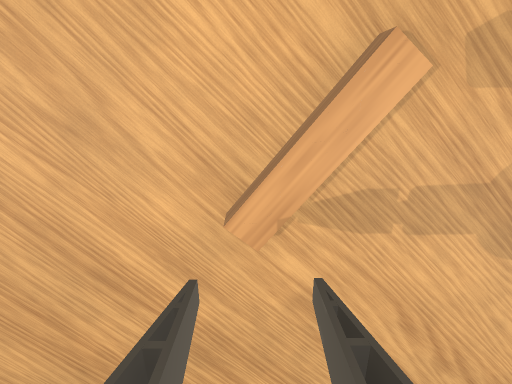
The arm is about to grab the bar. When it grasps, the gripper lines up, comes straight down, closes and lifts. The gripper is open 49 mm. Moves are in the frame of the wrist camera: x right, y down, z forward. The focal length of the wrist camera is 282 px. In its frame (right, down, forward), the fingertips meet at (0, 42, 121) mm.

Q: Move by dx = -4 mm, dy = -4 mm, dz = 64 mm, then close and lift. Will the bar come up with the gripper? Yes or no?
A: No

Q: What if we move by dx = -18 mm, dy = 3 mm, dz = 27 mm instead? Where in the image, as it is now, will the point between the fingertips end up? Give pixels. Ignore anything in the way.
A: (220, 277)

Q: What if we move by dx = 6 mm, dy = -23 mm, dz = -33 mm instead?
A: (276, 253)

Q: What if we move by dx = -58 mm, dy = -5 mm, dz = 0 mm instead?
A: (120, 278)
